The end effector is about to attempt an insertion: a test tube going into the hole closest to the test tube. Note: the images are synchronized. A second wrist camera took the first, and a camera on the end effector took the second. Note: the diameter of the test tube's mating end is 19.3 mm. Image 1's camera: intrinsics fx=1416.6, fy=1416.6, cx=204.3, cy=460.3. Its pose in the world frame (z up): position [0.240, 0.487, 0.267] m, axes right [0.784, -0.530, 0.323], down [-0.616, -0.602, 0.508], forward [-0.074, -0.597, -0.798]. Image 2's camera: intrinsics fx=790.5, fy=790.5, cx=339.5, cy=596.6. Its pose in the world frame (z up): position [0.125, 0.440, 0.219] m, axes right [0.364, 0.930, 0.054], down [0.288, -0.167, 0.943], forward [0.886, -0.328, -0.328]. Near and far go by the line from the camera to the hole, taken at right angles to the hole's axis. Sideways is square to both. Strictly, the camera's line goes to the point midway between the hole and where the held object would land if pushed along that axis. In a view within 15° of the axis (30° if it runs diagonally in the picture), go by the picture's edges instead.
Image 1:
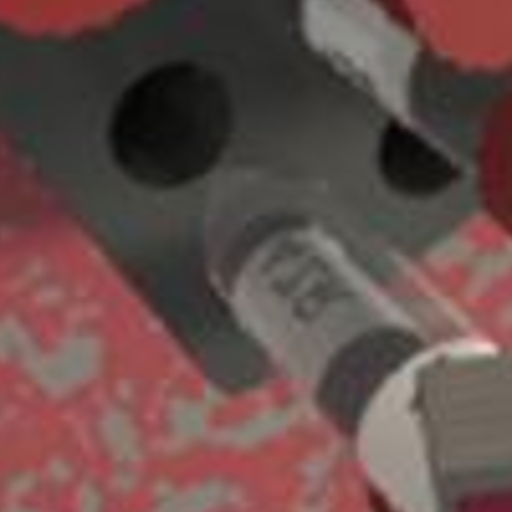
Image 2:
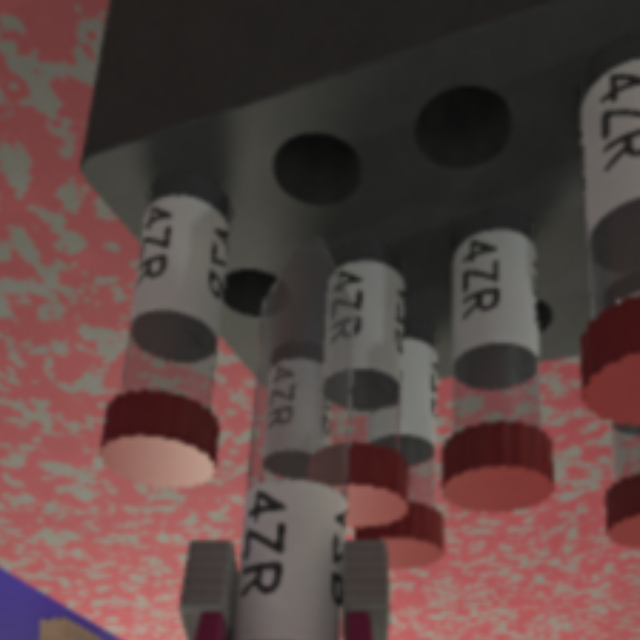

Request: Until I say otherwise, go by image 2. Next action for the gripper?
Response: It's lined up and straight, so push it straight in.

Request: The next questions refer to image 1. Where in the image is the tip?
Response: (222, 183)

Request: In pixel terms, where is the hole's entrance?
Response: (172, 127)

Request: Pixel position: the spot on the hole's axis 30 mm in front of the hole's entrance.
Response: (253, 217)

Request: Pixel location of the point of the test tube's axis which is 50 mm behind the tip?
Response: (395, 372)

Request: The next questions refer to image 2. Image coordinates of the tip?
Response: (313, 243)

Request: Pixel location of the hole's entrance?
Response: (317, 170)

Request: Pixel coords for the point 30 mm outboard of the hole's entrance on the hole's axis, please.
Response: (309, 285)

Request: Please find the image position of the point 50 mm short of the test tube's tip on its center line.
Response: (299, 455)

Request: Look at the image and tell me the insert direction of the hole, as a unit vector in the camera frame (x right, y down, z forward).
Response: [0.05, -0.96, 0.29]

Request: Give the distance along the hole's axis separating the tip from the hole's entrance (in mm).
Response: 19.6 mm

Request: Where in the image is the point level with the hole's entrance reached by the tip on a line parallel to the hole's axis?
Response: (318, 170)

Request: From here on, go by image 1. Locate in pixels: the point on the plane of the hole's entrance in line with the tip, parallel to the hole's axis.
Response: (171, 126)
